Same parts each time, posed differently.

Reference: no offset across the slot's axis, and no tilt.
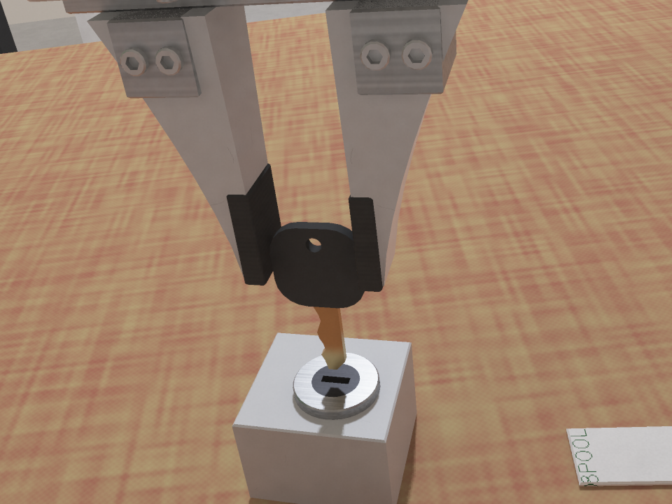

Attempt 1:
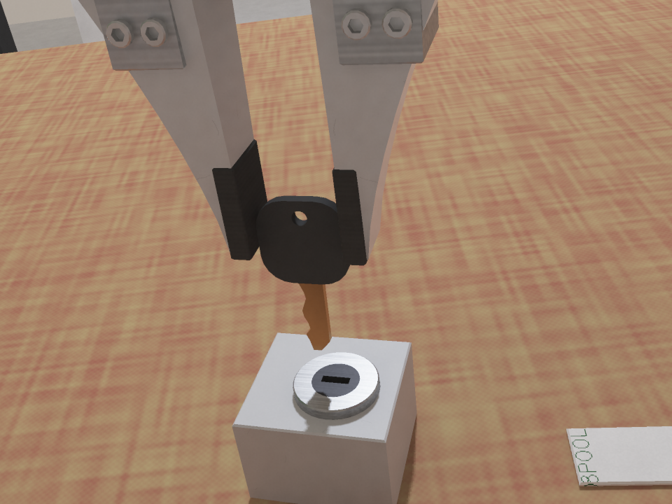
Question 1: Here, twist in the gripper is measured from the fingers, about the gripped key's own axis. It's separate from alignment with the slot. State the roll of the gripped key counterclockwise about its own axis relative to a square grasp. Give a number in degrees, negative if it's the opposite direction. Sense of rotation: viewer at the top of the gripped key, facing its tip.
0
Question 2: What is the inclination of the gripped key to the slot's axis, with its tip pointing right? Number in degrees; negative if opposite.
-1
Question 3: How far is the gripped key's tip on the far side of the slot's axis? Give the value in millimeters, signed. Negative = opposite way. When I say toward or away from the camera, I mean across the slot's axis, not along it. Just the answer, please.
3.2
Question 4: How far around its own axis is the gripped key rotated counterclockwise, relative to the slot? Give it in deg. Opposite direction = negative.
0
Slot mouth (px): x=335, y=379

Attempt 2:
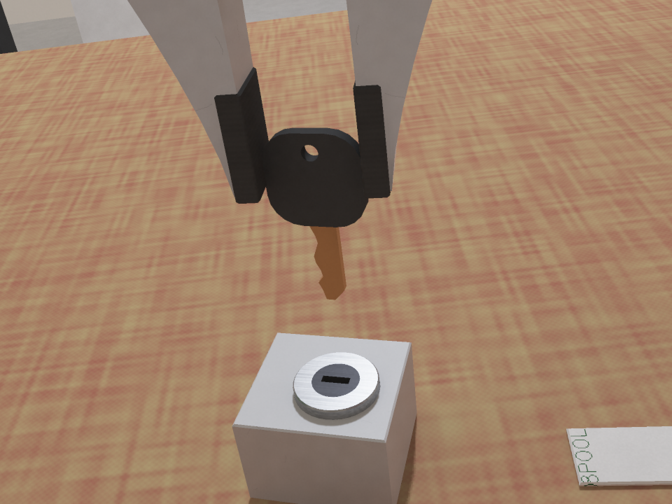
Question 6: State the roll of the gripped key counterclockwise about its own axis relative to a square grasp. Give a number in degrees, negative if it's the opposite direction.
-9
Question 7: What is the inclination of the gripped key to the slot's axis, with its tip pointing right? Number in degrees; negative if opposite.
0
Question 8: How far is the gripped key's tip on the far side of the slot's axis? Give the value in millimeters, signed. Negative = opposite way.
-4.5
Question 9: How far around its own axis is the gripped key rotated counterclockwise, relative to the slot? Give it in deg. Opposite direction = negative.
-1
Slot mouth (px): x=335, y=379

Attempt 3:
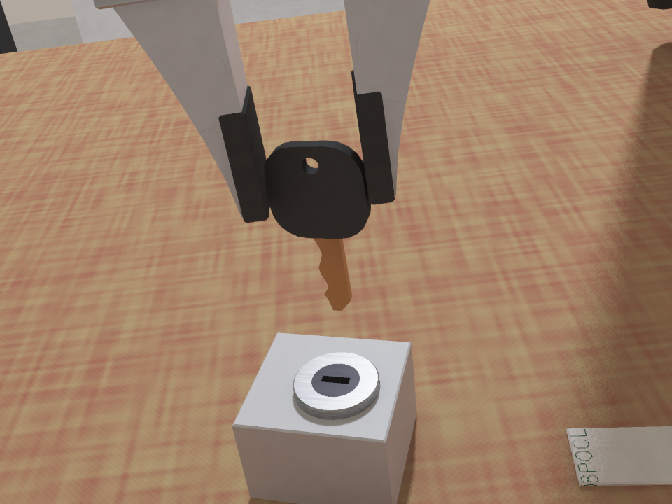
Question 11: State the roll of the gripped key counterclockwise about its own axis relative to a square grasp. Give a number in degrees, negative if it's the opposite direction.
-18
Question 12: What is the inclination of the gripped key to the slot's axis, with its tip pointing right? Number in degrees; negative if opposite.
2
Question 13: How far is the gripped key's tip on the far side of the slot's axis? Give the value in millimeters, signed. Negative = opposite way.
-5.7
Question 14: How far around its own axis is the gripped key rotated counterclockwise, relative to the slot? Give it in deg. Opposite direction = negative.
-2
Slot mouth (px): x=335, y=379

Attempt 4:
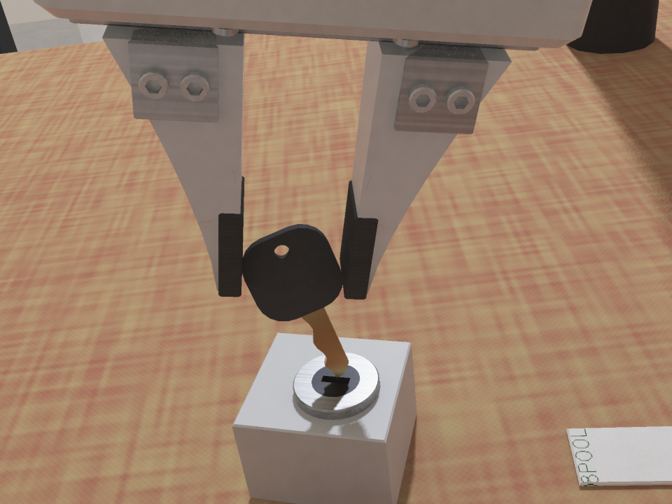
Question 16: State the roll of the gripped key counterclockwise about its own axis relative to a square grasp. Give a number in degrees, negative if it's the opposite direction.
2
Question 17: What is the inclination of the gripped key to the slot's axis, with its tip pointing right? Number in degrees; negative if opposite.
15
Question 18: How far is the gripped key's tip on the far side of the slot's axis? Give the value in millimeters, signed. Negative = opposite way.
0.4
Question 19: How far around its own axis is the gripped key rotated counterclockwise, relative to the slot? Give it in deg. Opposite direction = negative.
24
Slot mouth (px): x=335, y=379

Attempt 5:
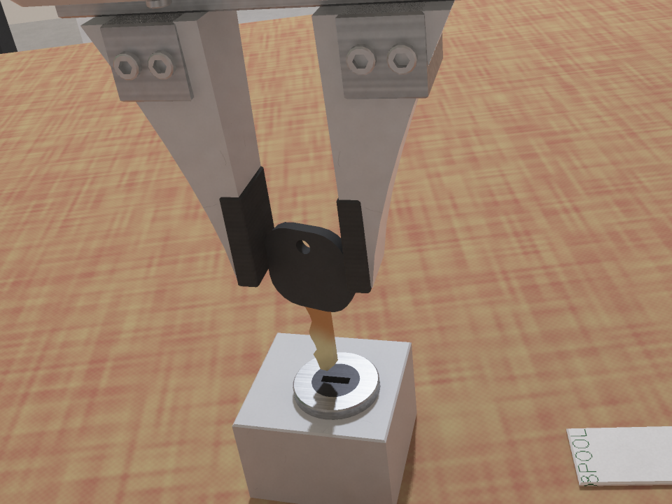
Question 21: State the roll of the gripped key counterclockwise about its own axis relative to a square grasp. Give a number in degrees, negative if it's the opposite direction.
-13
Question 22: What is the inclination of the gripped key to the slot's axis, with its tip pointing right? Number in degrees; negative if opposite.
0
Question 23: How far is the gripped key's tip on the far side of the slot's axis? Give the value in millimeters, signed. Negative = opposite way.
1.4
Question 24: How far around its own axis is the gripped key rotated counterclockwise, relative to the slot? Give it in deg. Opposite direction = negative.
-13
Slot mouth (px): x=335, y=379

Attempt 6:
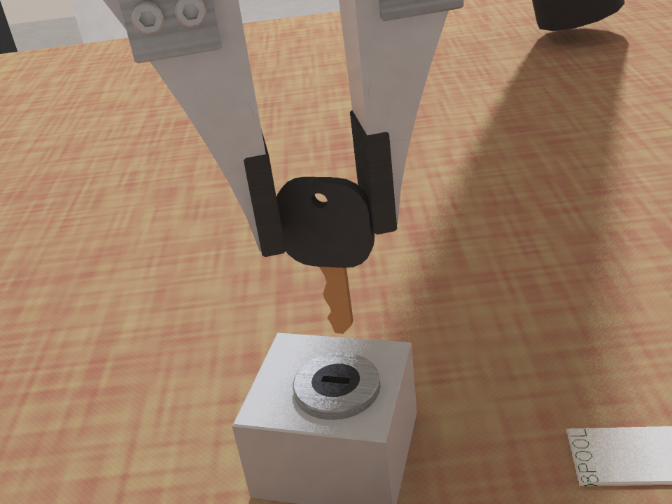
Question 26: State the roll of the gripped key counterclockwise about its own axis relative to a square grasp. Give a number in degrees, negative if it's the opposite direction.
-26
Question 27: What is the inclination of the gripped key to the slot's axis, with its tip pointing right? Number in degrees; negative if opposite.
0
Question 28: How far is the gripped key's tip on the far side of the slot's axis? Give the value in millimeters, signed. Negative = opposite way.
0.4
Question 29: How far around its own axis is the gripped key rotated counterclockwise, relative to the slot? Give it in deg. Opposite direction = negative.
-1
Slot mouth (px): x=335, y=379

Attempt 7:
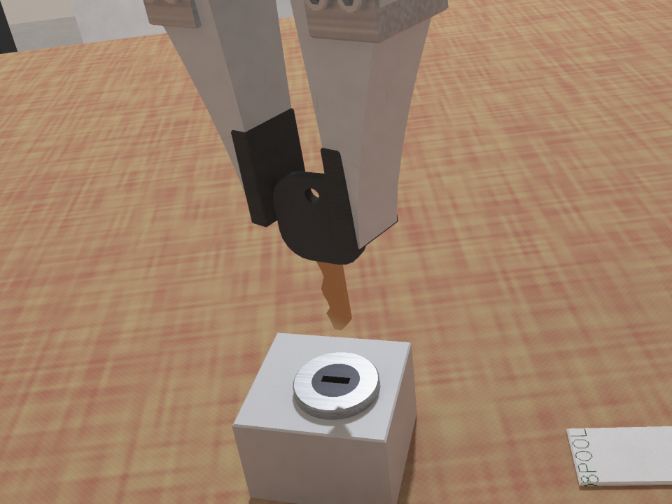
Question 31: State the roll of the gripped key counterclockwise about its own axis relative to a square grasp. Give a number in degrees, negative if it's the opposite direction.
12
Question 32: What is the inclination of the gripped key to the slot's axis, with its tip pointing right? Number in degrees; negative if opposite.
2
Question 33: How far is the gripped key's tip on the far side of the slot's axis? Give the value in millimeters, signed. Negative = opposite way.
2.1
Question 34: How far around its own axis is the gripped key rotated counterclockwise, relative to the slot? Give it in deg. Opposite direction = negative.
-14
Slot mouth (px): x=335, y=379
